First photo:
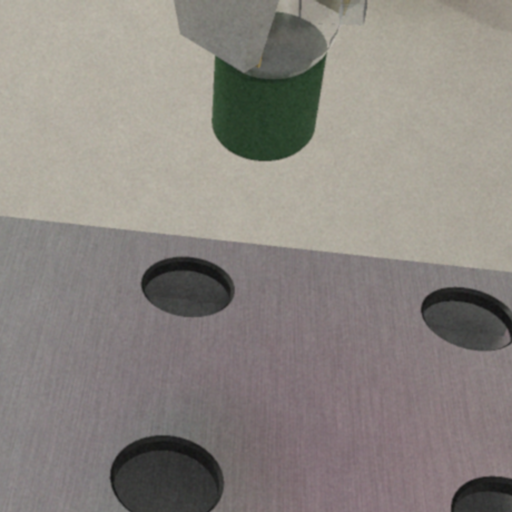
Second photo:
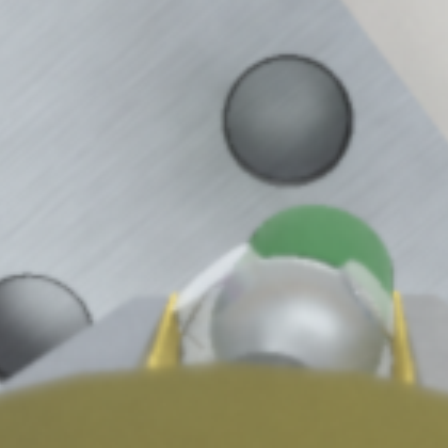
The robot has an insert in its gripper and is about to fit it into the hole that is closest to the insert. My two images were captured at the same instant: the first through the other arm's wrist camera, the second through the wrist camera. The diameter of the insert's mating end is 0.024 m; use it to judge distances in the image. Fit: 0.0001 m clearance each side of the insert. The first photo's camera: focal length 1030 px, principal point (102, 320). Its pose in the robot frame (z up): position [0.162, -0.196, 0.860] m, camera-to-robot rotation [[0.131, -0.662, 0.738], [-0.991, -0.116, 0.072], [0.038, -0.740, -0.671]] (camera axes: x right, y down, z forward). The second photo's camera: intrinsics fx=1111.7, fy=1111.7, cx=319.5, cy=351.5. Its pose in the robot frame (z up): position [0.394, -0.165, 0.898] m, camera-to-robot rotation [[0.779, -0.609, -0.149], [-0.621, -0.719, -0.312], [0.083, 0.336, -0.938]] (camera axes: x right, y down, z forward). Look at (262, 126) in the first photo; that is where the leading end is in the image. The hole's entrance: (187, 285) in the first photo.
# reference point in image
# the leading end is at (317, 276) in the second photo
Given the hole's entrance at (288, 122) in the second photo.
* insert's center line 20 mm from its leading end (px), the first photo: (269, 58)
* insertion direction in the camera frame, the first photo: [-0.04, 0.74, 0.67]
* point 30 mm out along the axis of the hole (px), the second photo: (298, 146)
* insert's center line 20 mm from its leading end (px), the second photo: (299, 327)
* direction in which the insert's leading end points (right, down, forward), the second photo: [0.12, -0.41, 0.90]
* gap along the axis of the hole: 58 mm
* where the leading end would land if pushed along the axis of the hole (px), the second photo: (294, 199)
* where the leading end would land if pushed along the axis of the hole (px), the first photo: (232, 311)

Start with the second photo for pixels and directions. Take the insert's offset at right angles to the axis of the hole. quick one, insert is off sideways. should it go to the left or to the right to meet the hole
to the left

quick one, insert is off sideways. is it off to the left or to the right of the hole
to the right

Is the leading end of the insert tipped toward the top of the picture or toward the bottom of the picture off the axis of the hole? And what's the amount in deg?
up, 5 degrees

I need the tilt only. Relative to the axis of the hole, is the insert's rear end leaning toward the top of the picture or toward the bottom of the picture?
down

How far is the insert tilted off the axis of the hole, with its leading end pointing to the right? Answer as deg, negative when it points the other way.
12

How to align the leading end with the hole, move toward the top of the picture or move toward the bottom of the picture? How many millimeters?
up, 15 mm

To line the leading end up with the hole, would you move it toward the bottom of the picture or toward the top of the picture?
up

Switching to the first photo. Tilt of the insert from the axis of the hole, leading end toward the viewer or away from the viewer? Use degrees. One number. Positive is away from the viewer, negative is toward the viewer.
12

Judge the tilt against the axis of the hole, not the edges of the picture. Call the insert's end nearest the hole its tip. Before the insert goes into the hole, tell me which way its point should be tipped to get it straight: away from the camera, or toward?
Toward
